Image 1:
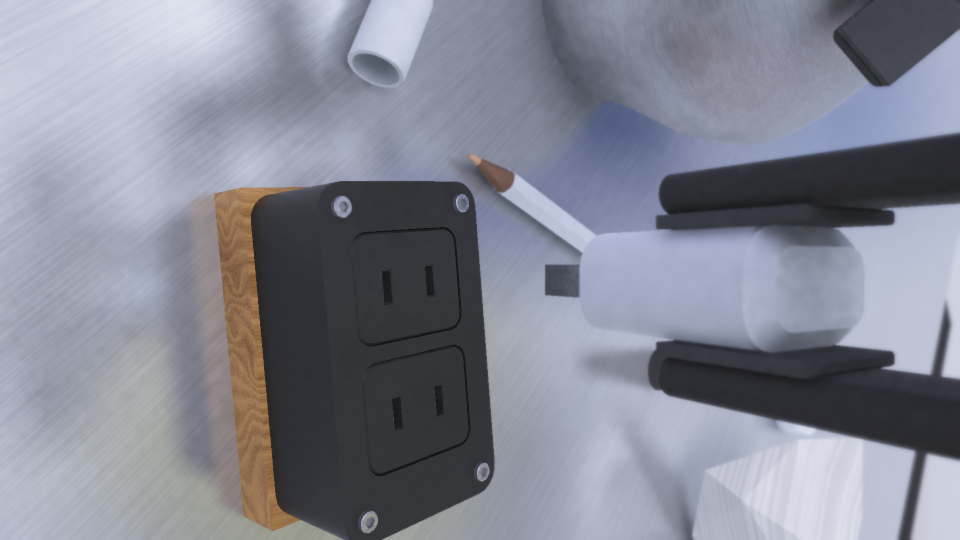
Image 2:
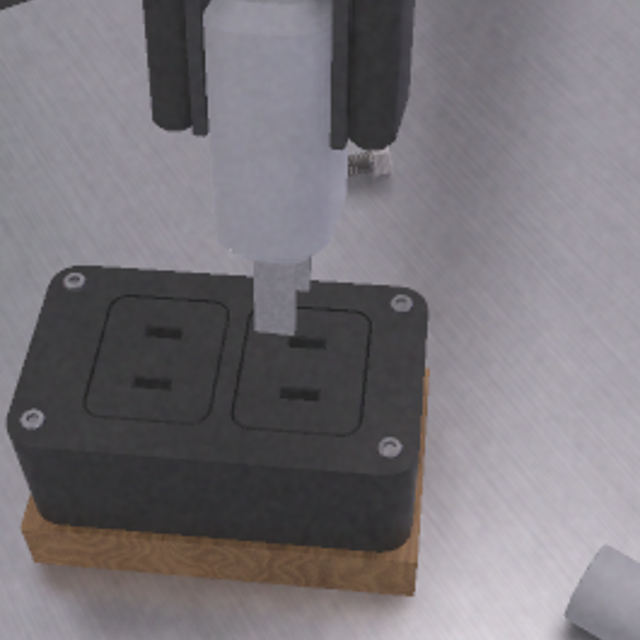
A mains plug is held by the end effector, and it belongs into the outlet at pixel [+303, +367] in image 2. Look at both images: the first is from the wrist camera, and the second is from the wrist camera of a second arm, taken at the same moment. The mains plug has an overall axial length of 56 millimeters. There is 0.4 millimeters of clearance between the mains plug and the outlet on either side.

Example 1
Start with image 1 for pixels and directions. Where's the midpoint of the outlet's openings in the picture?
(410, 283)
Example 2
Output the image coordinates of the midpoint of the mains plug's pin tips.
(571, 279)
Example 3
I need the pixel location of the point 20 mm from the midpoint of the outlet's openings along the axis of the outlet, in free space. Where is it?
(471, 283)
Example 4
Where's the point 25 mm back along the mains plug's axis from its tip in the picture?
(660, 282)
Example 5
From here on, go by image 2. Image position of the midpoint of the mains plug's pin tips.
(283, 310)
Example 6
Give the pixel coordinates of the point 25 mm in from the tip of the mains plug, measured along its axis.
(282, 174)
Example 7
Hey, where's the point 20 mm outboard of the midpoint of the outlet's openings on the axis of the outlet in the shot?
(300, 300)
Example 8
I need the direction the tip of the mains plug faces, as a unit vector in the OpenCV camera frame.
[0.00, 0.78, 0.63]
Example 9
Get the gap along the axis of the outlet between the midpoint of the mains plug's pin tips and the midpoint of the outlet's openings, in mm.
34.6
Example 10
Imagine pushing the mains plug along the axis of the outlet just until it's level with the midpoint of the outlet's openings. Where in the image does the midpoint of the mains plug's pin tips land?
(290, 430)
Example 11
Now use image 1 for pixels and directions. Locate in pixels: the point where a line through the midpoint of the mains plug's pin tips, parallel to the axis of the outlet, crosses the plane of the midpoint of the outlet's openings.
(457, 280)
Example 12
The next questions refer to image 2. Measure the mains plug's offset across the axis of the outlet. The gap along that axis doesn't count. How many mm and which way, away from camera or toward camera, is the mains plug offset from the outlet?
14.7 mm toward the camera.
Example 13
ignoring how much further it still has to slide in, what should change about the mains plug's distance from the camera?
make it farther
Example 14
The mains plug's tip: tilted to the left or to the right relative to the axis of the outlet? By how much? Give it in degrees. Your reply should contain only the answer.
2° left
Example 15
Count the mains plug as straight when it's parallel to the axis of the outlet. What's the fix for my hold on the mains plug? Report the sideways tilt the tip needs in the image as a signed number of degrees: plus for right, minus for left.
2°
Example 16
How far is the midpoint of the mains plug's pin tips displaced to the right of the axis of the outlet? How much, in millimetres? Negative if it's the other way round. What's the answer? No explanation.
-3.0
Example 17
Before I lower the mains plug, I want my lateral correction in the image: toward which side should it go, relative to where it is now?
The right.
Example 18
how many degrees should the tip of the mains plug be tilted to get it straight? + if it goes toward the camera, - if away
-14°
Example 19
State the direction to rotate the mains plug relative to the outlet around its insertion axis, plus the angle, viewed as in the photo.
counterclockwise, 5°
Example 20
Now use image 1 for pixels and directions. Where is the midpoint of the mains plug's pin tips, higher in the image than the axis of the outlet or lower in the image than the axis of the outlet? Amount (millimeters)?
0.8 mm higher
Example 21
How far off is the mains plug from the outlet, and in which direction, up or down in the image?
0.8 mm up
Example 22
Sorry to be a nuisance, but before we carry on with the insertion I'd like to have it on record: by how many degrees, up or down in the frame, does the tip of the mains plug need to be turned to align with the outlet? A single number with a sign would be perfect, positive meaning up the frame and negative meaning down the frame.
-2°
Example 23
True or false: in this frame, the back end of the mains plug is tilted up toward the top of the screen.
False
